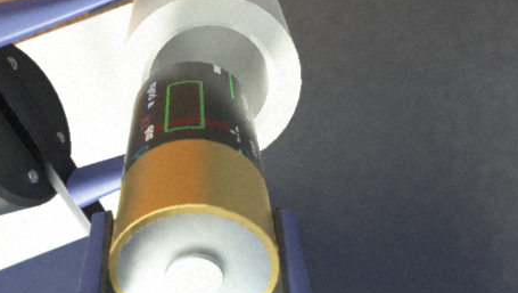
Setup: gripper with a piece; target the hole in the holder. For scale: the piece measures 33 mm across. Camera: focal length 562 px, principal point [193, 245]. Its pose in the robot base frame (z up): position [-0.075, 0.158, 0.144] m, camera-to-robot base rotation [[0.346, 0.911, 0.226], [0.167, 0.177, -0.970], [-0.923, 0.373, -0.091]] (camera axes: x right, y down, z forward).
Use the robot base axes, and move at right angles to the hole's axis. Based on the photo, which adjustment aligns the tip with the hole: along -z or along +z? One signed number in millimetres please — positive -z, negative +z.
5.0
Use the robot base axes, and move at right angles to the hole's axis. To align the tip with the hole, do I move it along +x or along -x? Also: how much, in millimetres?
0.1 mm +x
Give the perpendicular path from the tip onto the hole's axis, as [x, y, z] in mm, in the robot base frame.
[0.1, 1.8, -5.0]
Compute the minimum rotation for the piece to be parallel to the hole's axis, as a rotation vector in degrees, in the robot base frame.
[0, 0, 0]
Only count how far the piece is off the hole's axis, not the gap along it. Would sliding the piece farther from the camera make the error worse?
Yes
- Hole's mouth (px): [209, 89]
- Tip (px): [192, 119]
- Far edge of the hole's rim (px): [210, 142]
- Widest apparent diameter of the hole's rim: 122 px
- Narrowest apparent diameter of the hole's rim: 114 px
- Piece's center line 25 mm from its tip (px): [192, 170]
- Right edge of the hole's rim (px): [270, 86]
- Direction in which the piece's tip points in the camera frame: [-0.01, -0.66, 0.75]
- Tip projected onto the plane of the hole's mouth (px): [191, 95]
